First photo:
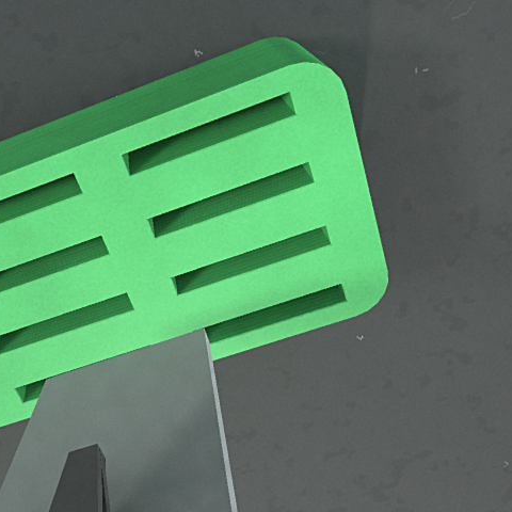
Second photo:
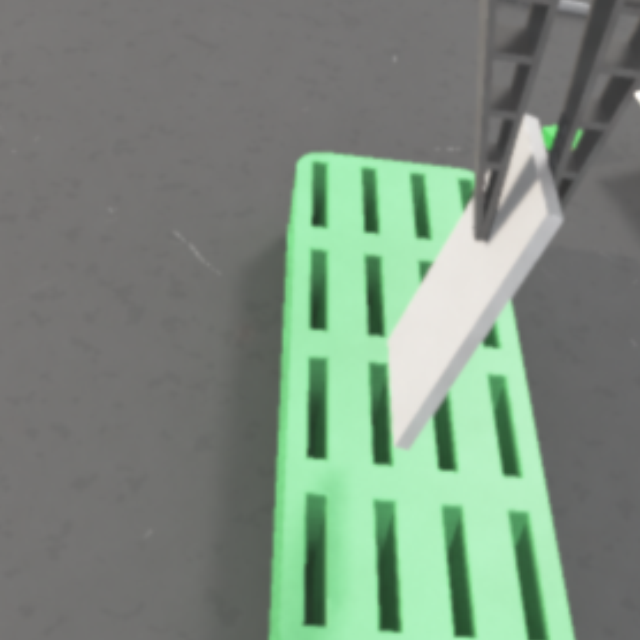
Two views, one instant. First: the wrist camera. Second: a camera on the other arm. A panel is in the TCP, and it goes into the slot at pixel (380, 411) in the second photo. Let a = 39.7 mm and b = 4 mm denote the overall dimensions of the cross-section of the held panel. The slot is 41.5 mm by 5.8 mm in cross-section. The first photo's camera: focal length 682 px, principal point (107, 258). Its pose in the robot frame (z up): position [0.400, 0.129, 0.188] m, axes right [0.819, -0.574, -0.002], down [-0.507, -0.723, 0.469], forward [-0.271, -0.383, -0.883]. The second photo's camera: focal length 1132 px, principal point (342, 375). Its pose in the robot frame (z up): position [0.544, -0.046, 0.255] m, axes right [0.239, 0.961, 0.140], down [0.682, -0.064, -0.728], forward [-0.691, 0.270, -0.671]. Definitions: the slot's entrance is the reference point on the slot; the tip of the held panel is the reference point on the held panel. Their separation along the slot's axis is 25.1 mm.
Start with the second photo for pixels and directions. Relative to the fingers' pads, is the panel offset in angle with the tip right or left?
left
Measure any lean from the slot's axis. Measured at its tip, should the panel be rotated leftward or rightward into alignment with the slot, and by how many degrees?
Rightward, 15°
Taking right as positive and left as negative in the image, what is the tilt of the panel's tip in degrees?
-15°
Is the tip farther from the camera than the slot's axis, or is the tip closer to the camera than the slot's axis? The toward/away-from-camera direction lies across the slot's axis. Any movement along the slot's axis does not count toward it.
closer
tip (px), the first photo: (126, 361)
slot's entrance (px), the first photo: (59, 325)
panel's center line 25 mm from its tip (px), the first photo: (119, 409)
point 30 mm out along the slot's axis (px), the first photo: (51, 396)
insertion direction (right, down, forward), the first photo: [0.00, -0.47, 0.88]
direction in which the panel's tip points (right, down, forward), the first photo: [0.09, -0.24, 0.97]
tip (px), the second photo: (397, 393)
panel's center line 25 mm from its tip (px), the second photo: (440, 325)
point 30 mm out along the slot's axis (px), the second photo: (398, 332)
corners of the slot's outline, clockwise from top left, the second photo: (368, 361), (387, 363), (393, 465), (372, 463)
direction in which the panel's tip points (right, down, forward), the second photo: [-0.39, 0.67, 0.63]
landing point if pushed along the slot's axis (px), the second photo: (381, 459)
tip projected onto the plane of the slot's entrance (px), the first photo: (124, 304)
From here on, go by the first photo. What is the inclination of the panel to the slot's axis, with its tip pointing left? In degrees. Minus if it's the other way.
-5
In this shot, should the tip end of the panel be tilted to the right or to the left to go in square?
It should be tilted to the left.
